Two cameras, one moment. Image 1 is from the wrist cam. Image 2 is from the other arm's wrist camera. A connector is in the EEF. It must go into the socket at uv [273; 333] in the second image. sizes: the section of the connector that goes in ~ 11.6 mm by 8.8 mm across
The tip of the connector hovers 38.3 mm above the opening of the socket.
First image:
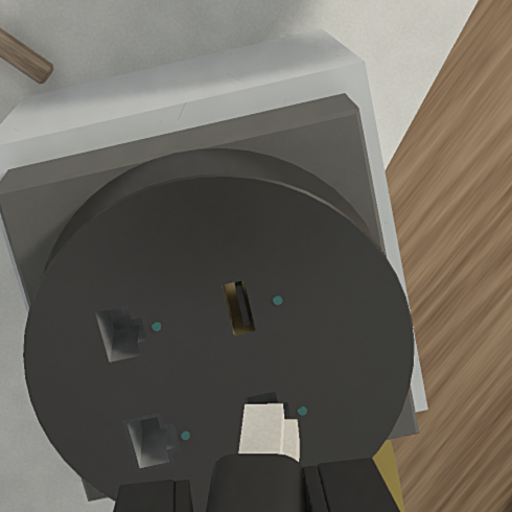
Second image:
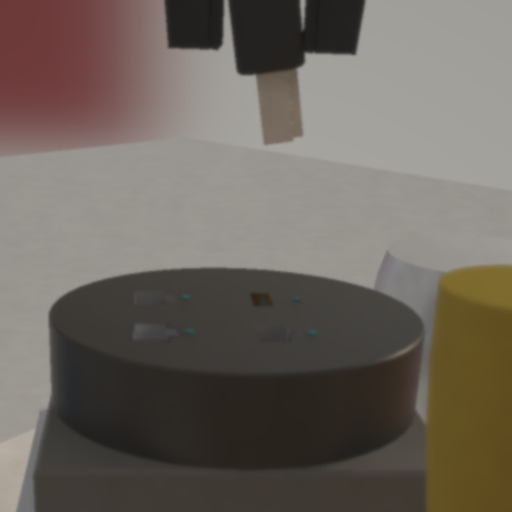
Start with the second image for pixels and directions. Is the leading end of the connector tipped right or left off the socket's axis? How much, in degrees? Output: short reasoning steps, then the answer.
Leading end at [278, 137]
20 mm back along its center line: [268, 41]
If it were straight, that would be at [284, 39]
The difference has a component of 15.3 px left
At about 4.66 px/mm, that's 15.3 / 4.66 = 3.3 mm
Its rear end leans asin(3.3 / 20) = 9° that way, so its leading end points right
Final answer: 9° right

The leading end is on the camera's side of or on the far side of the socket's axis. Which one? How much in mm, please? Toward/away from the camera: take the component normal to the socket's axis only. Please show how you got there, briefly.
The second image: leading end at [278, 137], socket at [273, 333]
The first image: leading end at [267, 430], socket at [264, 418]
Let g be the gap along the axis, d the offset away from the second image's camera, and s the offset to the right in the second image
s ≈ -1.4 mm
In the second image it looks 43.2 mm out along the axis: 0.96 g + 0.29 d = 43.2
In the first image it looks 2.1 mm out along the axis: 0.55 g - 0.83 d + 0.05 s = 2.1
Solving: g = 38.2 mm, d = 22.7 mm
Final answer: 22.7 mm to the far side

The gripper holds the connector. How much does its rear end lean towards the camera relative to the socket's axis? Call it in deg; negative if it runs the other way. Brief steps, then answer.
If it were straight, the connector would be seen about 83° from end-on
It's seen about 78° from end-on
Its rear end leans 83 - 78 = 5° towards the camera, so its leading end points away from the camera
Final answer: 5

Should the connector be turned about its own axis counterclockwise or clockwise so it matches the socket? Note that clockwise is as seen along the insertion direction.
Counterclockwise
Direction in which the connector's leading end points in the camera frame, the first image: [0.14, -0.35, 0.92]
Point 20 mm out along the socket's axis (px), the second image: [279, 242]
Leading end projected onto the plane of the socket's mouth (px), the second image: [269, 305]
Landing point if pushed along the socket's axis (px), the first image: [249, 328]
